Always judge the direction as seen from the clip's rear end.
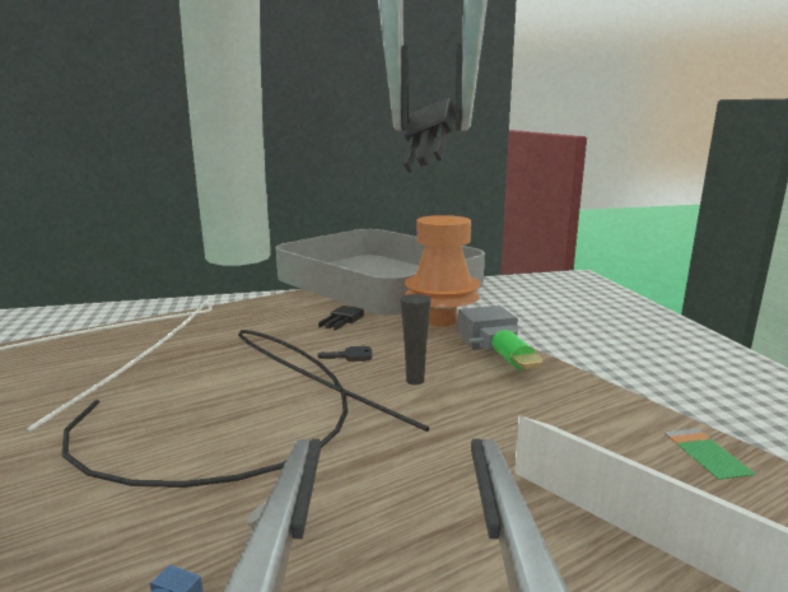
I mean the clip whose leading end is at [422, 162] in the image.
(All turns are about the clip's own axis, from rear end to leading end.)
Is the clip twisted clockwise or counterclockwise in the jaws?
Clockwise

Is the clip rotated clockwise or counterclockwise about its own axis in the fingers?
Clockwise
